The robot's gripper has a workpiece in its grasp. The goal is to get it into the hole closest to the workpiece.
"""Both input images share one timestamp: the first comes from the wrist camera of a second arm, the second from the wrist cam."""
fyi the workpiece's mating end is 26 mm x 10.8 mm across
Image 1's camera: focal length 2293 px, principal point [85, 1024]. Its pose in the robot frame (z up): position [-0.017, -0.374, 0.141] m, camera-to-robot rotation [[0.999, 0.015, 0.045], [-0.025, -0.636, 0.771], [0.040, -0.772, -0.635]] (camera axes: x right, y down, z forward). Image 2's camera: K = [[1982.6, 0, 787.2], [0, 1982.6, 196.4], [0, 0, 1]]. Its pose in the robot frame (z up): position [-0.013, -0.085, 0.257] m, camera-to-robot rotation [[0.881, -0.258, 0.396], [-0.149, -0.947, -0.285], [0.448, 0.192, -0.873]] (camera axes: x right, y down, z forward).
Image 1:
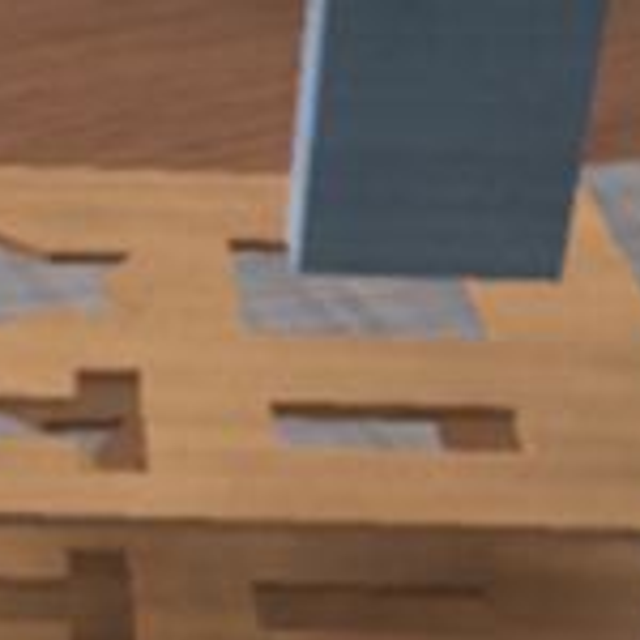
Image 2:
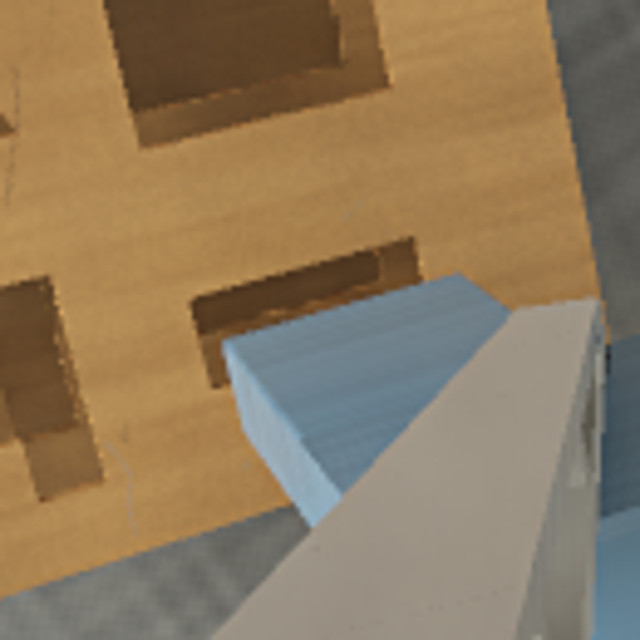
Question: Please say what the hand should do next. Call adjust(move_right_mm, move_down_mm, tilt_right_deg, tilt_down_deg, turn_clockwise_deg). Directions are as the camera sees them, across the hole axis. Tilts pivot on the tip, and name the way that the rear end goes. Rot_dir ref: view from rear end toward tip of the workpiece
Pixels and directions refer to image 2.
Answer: adjust(0.0, 0.0, 0, 0, 0)
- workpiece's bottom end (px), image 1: [422, 257]
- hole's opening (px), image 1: [399, 426]
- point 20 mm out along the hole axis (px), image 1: [425, 234]
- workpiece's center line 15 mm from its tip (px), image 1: [443, 101]
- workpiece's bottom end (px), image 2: [356, 352]
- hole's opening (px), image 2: [315, 311]
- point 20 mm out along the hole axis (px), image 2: [361, 358]
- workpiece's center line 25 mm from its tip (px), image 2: [424, 421]
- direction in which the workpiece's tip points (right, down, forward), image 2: [-0.45, -0.19, 0.87]
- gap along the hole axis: 17.7 mm
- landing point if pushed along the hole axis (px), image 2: [315, 312]
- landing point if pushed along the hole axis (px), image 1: [399, 426]
